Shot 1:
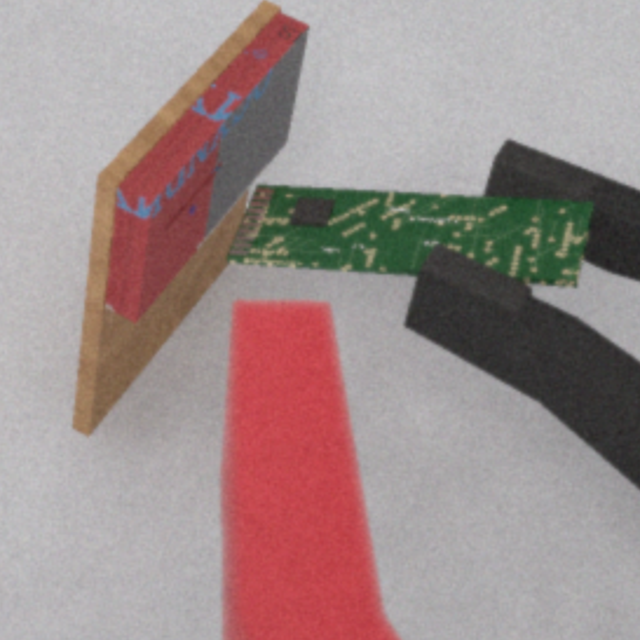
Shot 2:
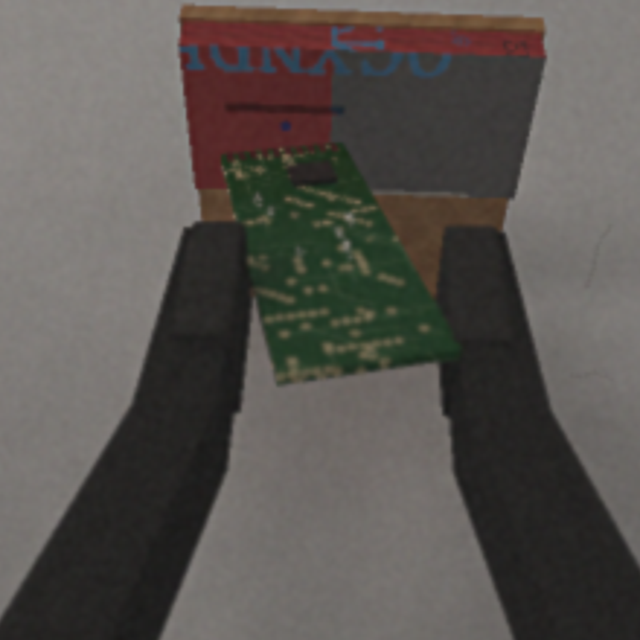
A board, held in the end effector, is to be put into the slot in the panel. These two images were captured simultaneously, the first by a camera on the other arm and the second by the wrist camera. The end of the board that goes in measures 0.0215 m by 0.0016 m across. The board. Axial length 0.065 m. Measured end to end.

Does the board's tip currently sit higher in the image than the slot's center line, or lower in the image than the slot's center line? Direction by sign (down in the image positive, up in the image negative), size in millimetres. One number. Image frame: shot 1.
+1
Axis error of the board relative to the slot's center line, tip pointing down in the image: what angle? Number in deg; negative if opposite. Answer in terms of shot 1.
+21
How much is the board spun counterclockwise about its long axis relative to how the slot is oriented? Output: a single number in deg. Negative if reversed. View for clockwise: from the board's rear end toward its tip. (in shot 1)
+1
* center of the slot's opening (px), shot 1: (193, 195)
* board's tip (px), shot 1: (242, 222)
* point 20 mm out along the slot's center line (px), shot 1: (283, 239)
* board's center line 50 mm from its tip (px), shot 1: (500, 238)
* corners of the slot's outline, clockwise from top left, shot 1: (221, 160), (220, 167), (164, 232), (165, 225)
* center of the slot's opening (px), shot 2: (285, 109)
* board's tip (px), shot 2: (282, 151)
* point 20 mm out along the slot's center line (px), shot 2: (278, 182)
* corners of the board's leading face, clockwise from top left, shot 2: (220, 153), (342, 141), (342, 149), (220, 162)
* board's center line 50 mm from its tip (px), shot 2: (342, 297)
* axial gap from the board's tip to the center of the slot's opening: 11 mm
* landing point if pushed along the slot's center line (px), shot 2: (285, 112)
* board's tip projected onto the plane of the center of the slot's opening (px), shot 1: (193, 198)
